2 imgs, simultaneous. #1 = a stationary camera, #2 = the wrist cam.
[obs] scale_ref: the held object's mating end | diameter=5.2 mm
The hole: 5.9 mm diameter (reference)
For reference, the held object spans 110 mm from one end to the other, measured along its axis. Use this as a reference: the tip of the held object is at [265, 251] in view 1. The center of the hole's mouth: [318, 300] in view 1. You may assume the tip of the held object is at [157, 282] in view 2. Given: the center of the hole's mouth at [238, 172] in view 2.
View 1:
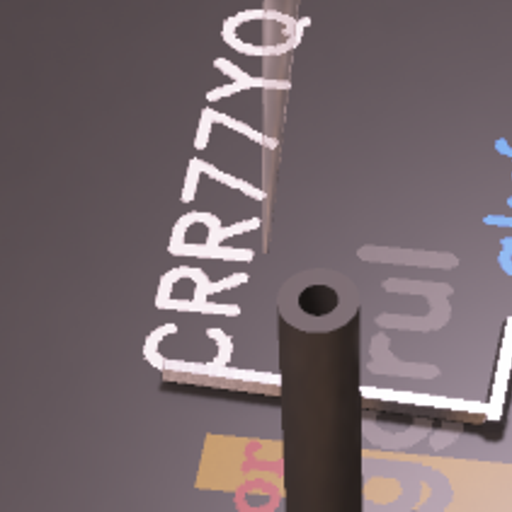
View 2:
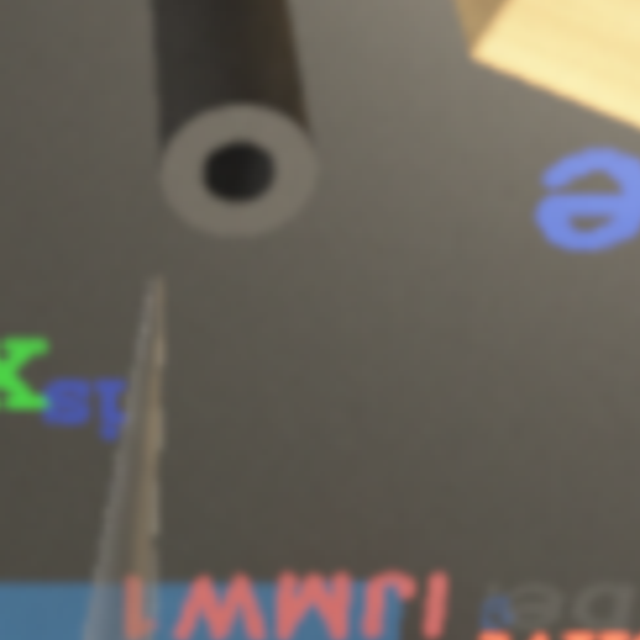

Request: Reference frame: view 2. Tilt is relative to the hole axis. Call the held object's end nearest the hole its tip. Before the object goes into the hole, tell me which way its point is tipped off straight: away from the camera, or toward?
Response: Away
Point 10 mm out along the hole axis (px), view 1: [317, 255]
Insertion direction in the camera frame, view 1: [-0.04, 0.73, 0.68]
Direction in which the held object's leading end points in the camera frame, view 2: [0.10, -0.49, 0.87]
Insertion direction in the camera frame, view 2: [0.00, -0.54, 0.84]
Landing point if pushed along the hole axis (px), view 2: [156, 266]
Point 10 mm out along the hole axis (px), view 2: [247, 249]
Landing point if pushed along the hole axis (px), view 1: [265, 261]
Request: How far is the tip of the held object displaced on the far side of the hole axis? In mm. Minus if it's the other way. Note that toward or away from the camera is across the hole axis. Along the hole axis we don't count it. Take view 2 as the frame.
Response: 8
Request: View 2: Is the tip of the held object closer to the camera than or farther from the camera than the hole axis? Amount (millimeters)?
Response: 8 mm farther
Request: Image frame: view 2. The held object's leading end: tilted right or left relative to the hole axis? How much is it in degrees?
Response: 5° right
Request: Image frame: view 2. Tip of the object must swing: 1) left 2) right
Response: 1
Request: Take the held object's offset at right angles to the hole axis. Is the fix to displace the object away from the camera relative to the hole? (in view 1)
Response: No
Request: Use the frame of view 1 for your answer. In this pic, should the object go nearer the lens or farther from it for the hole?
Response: Nearer
